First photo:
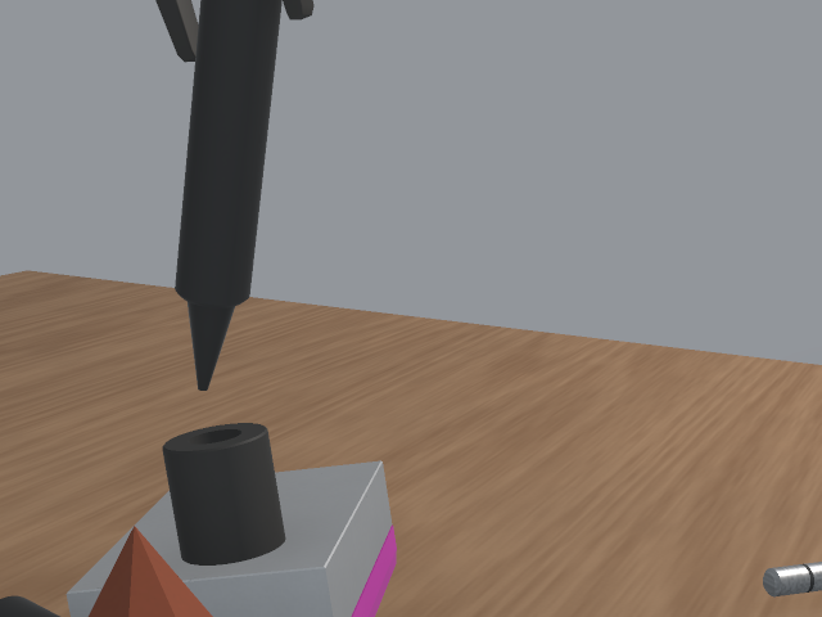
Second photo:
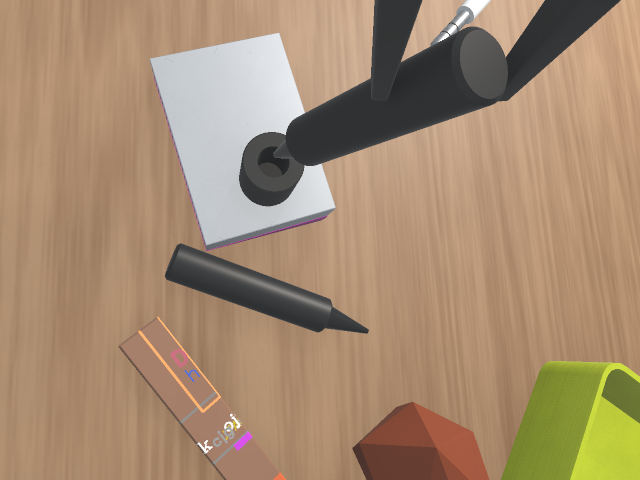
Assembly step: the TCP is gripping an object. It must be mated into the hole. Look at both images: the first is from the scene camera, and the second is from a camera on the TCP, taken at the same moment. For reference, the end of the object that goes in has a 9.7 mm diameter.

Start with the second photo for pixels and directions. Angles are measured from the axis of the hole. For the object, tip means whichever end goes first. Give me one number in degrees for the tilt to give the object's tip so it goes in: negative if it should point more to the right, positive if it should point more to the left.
-20°
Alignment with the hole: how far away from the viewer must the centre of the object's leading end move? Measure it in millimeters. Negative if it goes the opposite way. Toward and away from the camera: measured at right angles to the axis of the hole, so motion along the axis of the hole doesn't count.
1
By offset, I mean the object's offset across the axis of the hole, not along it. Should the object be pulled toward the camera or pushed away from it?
pushed
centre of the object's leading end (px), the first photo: (202, 388)
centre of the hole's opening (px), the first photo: (214, 436)
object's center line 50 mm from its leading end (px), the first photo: (227, 138)
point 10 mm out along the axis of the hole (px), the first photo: (206, 386)
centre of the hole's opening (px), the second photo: (273, 161)
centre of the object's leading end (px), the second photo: (275, 154)
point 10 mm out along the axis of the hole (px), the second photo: (277, 152)
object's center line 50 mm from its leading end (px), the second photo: (373, 112)
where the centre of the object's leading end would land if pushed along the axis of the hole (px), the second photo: (272, 163)
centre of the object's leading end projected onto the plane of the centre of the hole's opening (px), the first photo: (211, 437)
